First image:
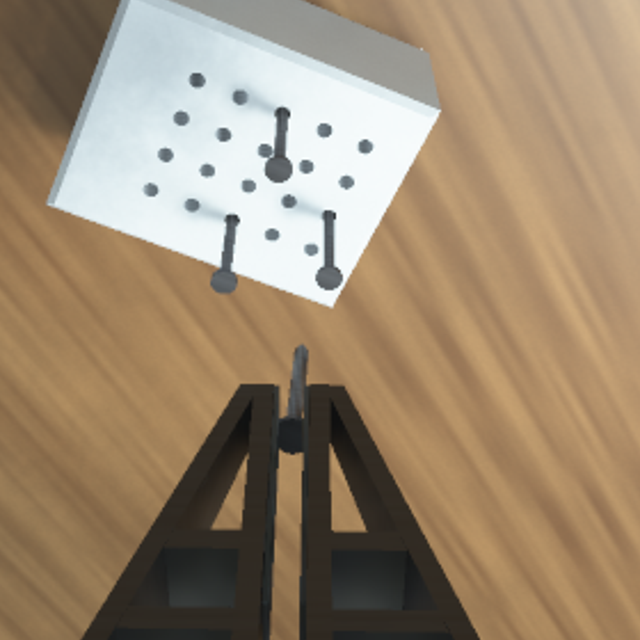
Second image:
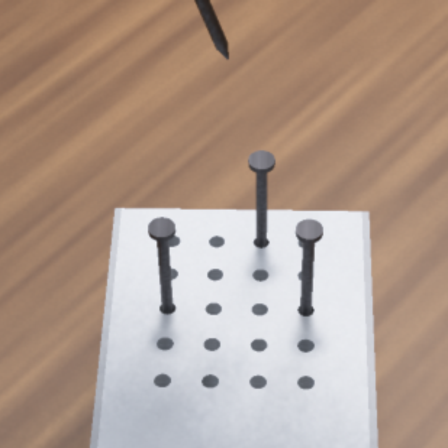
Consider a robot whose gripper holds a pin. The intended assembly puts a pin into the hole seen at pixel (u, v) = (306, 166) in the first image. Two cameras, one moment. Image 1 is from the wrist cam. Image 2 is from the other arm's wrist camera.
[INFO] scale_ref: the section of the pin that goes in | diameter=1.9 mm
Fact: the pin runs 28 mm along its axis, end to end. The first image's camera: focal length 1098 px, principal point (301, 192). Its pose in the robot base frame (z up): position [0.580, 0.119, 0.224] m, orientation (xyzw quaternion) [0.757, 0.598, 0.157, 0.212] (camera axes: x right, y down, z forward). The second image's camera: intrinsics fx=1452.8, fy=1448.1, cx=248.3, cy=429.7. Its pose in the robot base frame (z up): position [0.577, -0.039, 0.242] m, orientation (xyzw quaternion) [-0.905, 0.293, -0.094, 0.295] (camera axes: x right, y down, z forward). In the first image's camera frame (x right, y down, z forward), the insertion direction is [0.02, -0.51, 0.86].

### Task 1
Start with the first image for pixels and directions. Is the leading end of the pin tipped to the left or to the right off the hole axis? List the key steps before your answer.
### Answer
Leading end at (302, 344)
20 mm back along its center line: (295, 405)
If it were straight, that would be at (299, 450)
The difference has a component of 5.0 px to the left
At about 8.47 px/mm, that's 5.0 / 8.47 = 0.6 mm
Its back end leans asin(0.6 / 20) = 2° that way, so its leading end points to the right
Answer: Right
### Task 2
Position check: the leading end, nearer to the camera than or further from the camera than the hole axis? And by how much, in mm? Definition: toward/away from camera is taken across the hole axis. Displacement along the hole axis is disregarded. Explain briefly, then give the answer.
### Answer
The first image: leading end at (302, 344), hole at (306, 166)
The second image: leading end at (227, 59), hole at (215, 274)
Let g be the gap along the axis, d the offset away from the first image's camera, and s the offset to the right in the first image
s ≈ 0.1 mm
In the first image it looks 24.0 mm out along the axis: 0.49 g + 0.87 d = 24.0
In the second image it looks 30.2 mm out along the axis: 0.67 g + 0.24 d + 0.7 s = 30.2
Solving: g = 44.0 mm, d = 2.8 mm
Answer: 2.8 mm further
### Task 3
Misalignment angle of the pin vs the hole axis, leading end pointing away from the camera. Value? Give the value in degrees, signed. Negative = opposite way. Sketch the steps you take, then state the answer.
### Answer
Leading end at (302, 344)
20 mm back along its center line: (295, 405)
If it were straight, that would be at (299, 450)
The difference has a component of 39.0 px nearer to the camera
At about 6.36 px/mm, that's 39.0 / 6.36 = 6.1 mm
Its back end leans asin(6.1 / 20) = 18° that way, so its leading end points further from the camera
Answer: 18
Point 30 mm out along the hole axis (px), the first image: (303, 268)
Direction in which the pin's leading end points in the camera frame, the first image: [0.04, -0.22, 0.97]
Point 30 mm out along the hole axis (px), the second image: (210, 138)
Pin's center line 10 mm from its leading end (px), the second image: (206, 10)
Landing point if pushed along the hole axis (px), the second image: (231, 269)
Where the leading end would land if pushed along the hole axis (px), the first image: (306, 181)
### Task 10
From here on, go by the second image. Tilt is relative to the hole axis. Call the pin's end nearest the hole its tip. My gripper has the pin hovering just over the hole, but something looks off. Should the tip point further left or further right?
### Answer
Further left.
